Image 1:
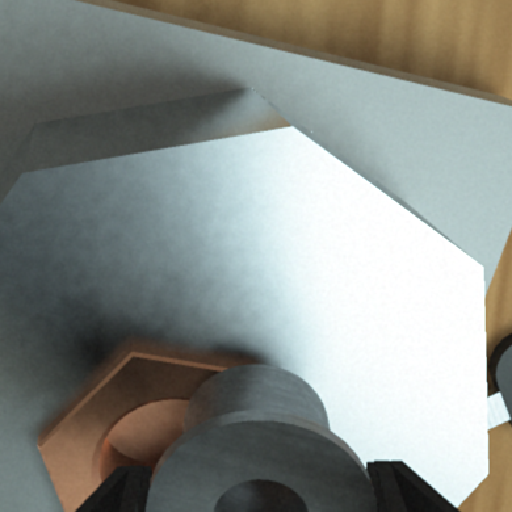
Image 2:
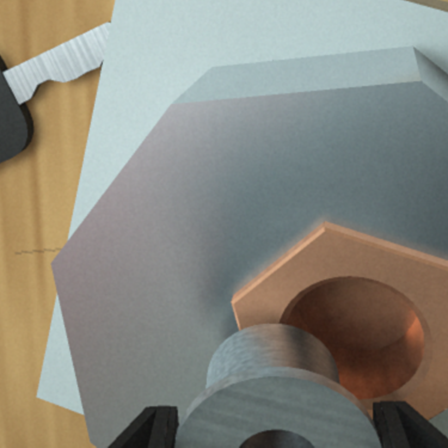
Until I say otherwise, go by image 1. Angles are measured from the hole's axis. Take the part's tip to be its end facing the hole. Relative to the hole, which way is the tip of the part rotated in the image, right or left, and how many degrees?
Right, 9 degrees
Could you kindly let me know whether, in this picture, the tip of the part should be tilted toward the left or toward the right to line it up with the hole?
The tip should be tilted toward the left.
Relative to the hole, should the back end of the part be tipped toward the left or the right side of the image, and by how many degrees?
Toward the right side, 9 degrees
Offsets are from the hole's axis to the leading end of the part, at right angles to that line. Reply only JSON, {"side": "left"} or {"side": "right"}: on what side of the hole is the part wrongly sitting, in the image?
{"side": "right"}
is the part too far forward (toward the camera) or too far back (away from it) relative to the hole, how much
too far forward, 4 mm
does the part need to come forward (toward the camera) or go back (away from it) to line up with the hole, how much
back, 4 mm
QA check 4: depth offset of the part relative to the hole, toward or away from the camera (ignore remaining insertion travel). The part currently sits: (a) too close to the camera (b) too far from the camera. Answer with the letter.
a
